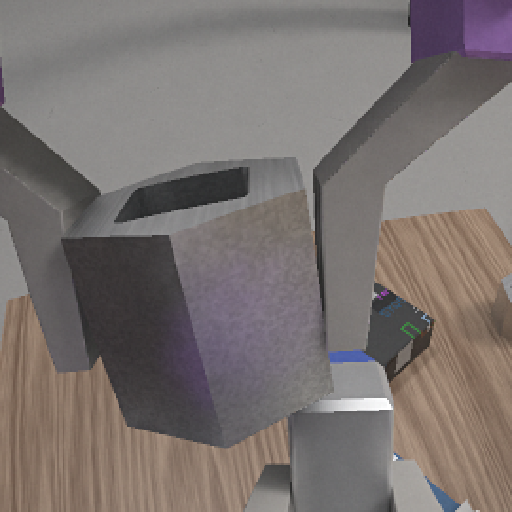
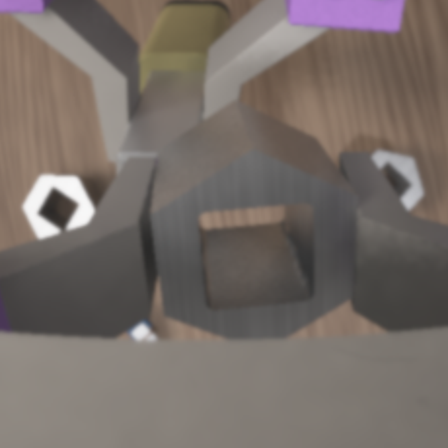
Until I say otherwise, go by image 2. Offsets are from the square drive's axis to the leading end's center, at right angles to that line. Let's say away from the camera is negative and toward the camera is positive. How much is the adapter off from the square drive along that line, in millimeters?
+4.2 mm
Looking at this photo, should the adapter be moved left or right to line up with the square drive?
It should be moved left.
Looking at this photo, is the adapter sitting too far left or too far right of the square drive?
It's sitting too far right.
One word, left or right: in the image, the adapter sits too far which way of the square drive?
right
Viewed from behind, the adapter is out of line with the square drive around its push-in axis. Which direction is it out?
Counterclockwise
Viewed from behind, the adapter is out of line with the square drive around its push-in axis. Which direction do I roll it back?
Clockwise
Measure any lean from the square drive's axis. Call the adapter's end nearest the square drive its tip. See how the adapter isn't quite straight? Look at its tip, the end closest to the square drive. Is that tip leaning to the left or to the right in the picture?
Left
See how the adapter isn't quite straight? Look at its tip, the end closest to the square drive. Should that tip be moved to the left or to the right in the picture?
Right
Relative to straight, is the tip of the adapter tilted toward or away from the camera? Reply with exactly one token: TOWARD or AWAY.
AWAY
